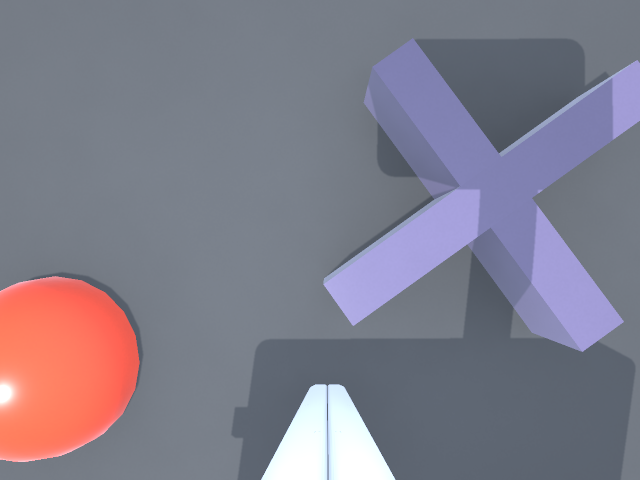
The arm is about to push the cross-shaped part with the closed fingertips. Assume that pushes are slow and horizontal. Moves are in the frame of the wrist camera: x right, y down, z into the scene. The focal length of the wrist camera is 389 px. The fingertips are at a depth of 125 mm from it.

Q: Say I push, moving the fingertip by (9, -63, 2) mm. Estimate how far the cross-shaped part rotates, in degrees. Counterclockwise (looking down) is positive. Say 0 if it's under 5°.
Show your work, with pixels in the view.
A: The push goes from (327, 388) to (353, 194).
In the view, it goes mostly up.
The center of mass is at (477, 198). Projected to the push's height, it's at (472, 200).
The push's line passes left of the center of mass.
Pushing up, left of the center of mass, turns it clockwise.
Answer: -30

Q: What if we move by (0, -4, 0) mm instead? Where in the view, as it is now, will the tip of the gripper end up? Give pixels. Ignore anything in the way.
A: (327, 375)
